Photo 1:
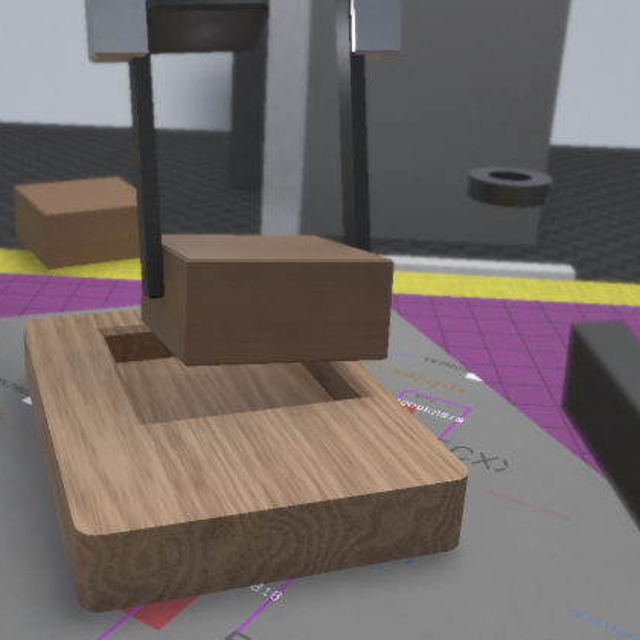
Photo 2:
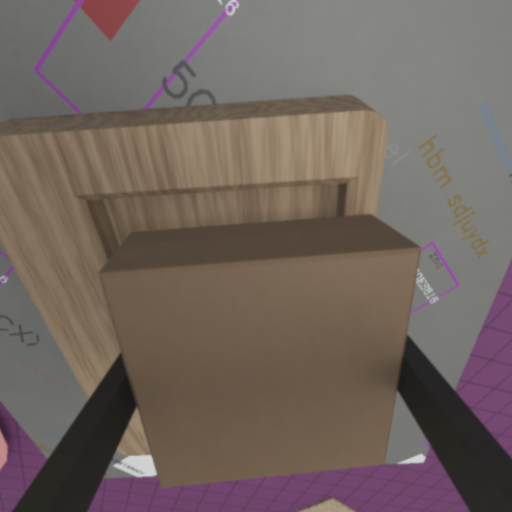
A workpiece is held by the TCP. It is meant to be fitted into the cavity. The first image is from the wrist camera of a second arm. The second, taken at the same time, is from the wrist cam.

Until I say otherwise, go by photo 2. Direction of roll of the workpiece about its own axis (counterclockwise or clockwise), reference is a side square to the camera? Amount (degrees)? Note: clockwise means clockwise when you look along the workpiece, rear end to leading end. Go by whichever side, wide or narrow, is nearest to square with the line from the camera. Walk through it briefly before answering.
Across its leading end, its midline runs from [158, 334] to [357, 316]
Square to the camera, that would run from [160, 341] to [358, 309]
So it's rolled about 5° clockwise
Answer: clockwise, 5 degrees

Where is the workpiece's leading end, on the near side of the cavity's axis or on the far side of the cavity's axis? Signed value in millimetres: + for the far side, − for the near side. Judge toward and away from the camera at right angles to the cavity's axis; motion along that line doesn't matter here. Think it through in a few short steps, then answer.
Photo 2: leading end at [259, 325], cavity at [229, 302]
Photo 1: leading end at [255, 340], cavity at [225, 360]
Let g be the gap along the axis, d the offset away from photo 2's camera, and s the offset to the right in photo 2
s ≈ 8.6 mm
In photo 2 it looks 5.9 mm out along the axis: 0.59 g + 0.8 d - 0.05 s = 5.9
In photo 1 it looks 6.1 mm out along the axis: 0.91 g - 0.41 d + 0.08 s = 6.1
Solving: g = 7.1 mm, d = 2.6 mm
Answer: 2.6

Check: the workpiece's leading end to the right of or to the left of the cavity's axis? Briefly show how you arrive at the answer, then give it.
Leading end at [259, 325], cavity at [229, 302]
Gap along the axis ≈ 7.1 mm
Pushed straight in, it lands at [258, 310]
Its miss has a component of 29.0 px right
Scale that way ≈ 3.38 px/mm
Offset = 29.0 / 3.38 = 8.6 mm
Answer: right

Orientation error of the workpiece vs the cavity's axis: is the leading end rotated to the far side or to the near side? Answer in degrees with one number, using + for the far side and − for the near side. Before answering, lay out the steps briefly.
If it were straight, the workpiece would be seen about 40° from end-on
It's seen about 30° from end-on
Its rear end leans 40 - 30 = 10° to the near side, so its leading end points to the far side
Answer: 10
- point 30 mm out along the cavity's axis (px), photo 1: [227, 266]
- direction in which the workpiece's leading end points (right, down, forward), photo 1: [-0.04, 0.98, 0.18]
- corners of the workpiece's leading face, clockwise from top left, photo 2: [136, 233], [366, 216], [350, 393], [175, 410]
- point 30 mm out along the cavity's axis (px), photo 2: [224, 379]
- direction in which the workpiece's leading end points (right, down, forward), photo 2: [-0.08, -0.50, 0.86]
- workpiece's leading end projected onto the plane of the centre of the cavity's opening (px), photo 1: [254, 361]

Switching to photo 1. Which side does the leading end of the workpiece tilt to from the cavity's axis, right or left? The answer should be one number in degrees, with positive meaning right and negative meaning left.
-1
